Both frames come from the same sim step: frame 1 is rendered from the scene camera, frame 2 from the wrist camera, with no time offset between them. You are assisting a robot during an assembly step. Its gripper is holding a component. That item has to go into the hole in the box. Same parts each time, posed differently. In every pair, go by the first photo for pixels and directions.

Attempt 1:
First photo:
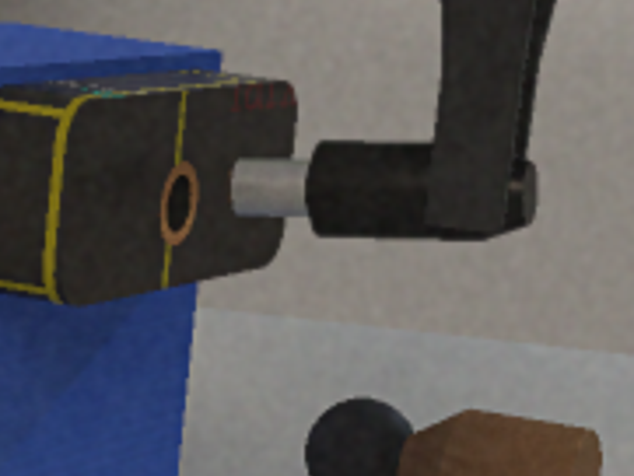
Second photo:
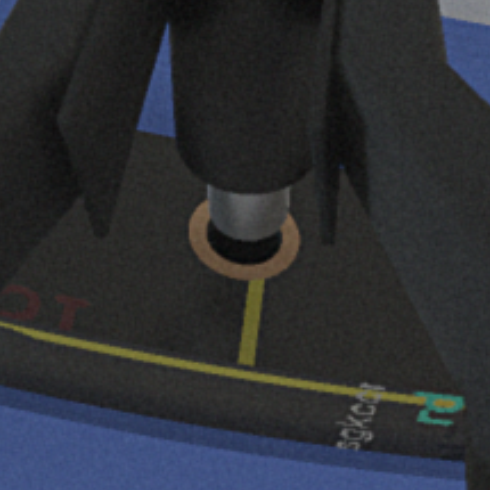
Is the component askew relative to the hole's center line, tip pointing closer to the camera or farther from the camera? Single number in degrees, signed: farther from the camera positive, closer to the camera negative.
-5

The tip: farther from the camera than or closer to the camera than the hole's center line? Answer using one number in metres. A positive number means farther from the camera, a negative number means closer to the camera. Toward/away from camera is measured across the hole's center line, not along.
-0.0004
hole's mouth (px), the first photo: (178, 203)
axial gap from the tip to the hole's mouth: 0.0085 m

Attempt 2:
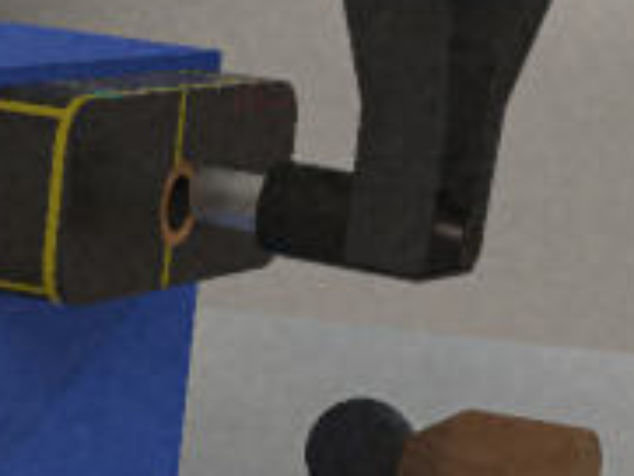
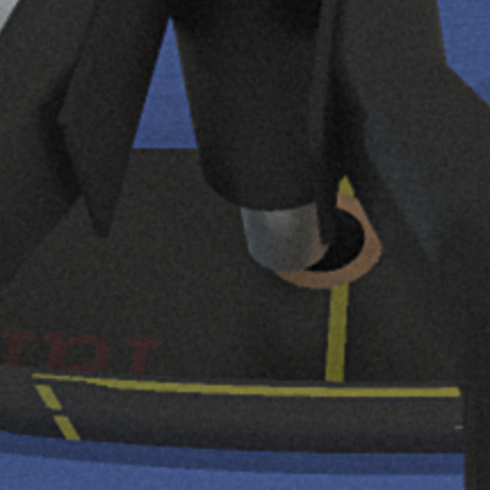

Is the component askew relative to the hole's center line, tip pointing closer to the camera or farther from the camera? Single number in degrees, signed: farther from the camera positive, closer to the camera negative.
1

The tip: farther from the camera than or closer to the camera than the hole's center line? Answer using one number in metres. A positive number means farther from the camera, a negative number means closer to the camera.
0.0030
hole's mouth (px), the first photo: (178, 203)
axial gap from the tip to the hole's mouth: 0.0008 m

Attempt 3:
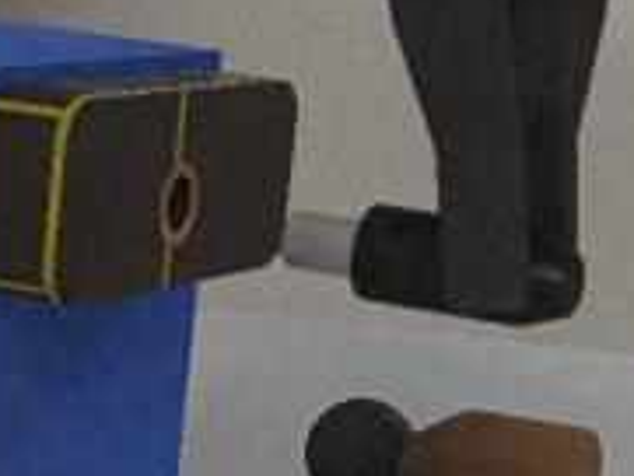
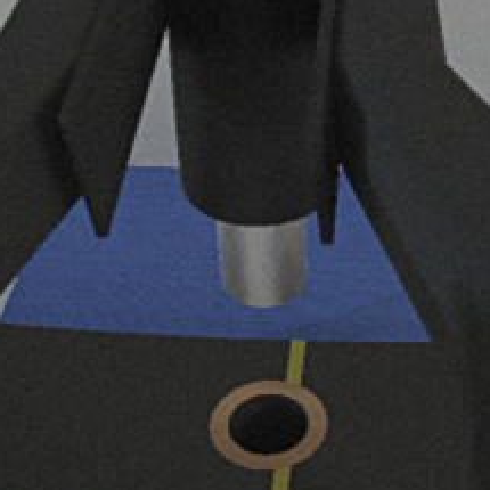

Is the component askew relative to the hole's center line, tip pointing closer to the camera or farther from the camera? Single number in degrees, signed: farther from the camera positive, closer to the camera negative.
3

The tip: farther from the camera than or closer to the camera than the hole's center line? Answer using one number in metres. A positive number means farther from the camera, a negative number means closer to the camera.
-0.0009
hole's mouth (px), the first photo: (178, 203)
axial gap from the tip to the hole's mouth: 0.0190 m

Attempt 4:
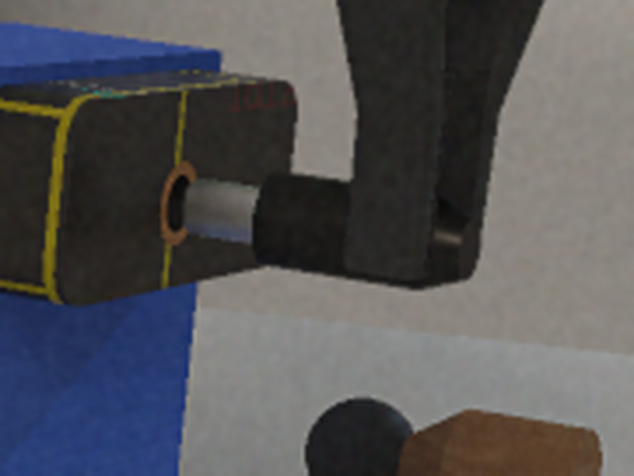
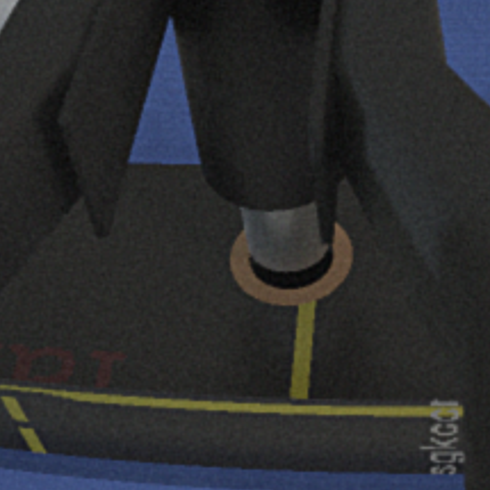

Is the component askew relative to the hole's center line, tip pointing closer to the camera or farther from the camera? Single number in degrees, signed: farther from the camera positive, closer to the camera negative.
0

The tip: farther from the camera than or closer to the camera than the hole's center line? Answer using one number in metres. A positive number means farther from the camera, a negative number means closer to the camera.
0.0000
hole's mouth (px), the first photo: (178, 203)
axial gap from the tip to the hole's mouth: 0.0015 m

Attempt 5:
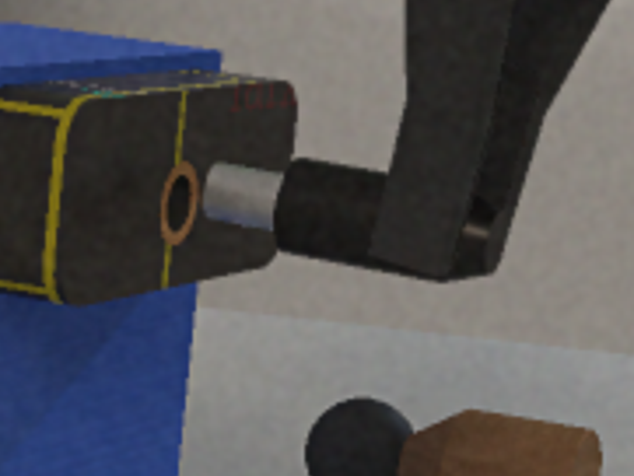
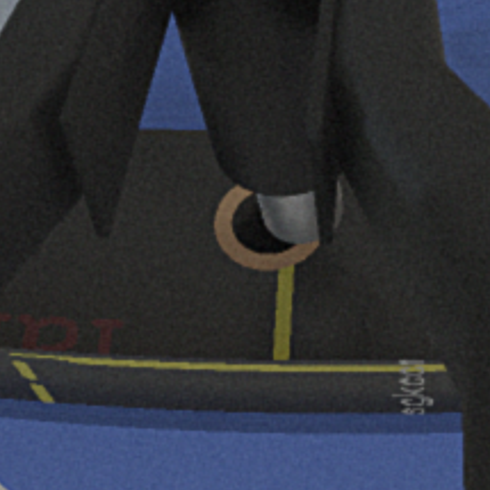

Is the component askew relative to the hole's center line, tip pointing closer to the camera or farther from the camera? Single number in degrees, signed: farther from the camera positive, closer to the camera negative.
-2

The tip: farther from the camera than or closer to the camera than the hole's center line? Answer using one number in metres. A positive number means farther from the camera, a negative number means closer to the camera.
-0.0051
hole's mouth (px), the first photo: (178, 203)
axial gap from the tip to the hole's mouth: 0.0065 m
